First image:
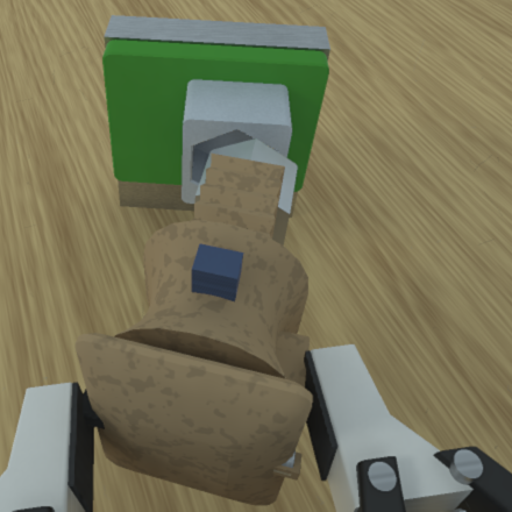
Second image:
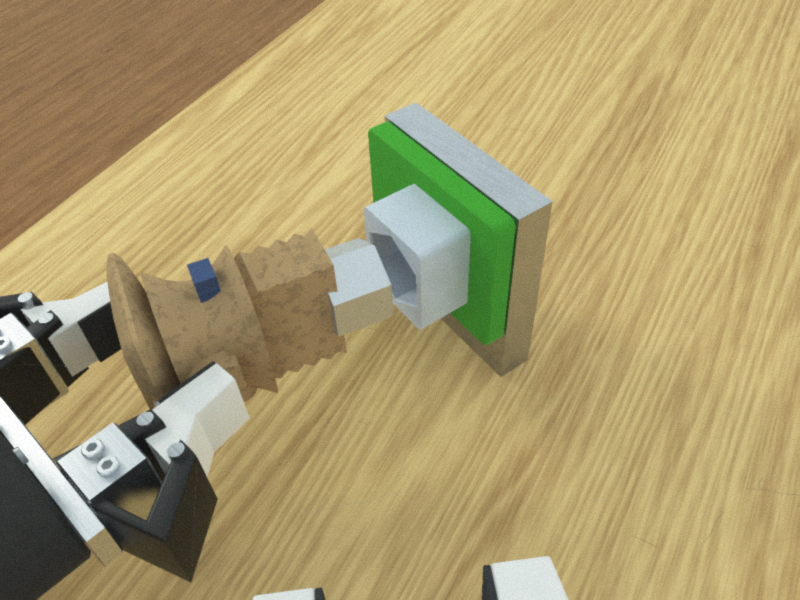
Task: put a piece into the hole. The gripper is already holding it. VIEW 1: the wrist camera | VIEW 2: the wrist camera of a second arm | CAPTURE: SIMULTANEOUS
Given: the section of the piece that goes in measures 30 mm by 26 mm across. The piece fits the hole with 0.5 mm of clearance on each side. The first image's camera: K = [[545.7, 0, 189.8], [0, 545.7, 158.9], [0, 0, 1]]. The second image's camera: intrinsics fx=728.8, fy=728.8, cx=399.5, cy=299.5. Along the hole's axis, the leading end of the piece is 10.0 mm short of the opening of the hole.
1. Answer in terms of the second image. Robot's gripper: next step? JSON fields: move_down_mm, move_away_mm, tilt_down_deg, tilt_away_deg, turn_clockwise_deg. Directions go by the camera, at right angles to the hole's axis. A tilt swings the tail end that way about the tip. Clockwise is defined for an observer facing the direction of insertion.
{"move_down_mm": 0.6, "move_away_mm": 9.0, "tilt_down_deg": 8, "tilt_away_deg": -7, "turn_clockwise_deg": 1}

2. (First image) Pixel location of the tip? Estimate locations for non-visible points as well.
(252, 173)

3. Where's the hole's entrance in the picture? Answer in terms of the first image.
(233, 167)

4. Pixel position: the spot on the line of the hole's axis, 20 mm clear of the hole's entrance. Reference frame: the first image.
(232, 212)

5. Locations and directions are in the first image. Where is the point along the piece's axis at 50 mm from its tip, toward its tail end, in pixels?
(217, 313)

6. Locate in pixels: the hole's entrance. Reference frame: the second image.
(392, 269)

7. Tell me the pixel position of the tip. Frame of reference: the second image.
(377, 276)

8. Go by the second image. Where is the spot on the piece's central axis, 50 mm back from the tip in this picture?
(236, 326)

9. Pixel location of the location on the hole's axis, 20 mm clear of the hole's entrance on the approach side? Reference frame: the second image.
(346, 294)

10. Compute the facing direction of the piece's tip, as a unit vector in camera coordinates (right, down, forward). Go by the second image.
[0.90, -0.34, 0.26]

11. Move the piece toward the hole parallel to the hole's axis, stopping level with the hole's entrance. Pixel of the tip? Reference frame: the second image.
(400, 263)

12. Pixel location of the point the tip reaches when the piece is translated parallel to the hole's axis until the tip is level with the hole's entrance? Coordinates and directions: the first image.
(251, 151)
